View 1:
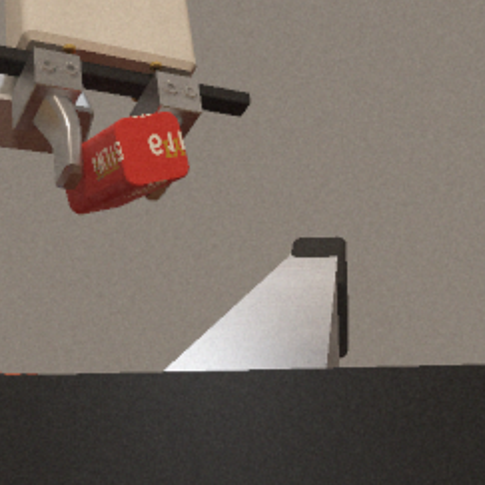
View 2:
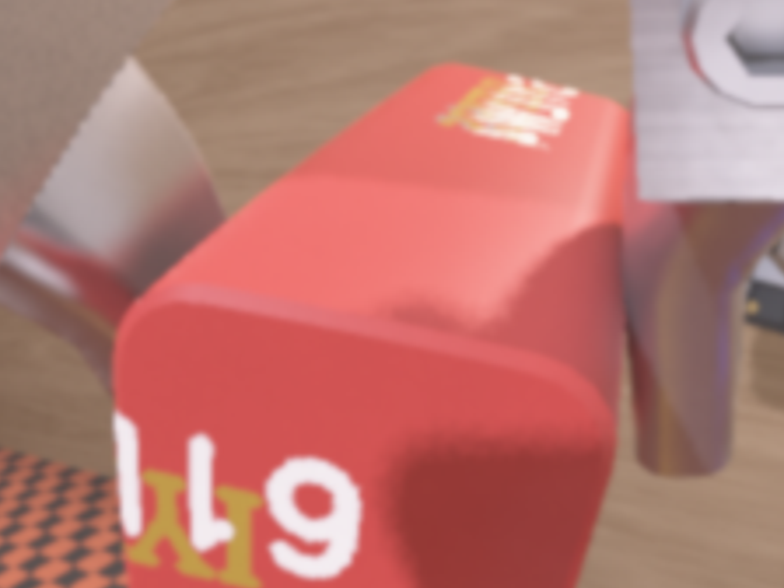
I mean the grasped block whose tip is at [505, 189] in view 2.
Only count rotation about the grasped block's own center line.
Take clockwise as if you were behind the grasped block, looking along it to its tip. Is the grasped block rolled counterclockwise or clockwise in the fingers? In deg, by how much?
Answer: clockwise, 18°
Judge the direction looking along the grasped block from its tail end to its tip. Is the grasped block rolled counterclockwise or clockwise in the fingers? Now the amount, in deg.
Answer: clockwise, 18°
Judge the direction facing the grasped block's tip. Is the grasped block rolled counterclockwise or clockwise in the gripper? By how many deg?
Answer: counterclockwise, 18°
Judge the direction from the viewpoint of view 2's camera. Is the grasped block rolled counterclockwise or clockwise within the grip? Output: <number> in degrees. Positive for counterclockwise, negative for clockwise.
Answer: -18
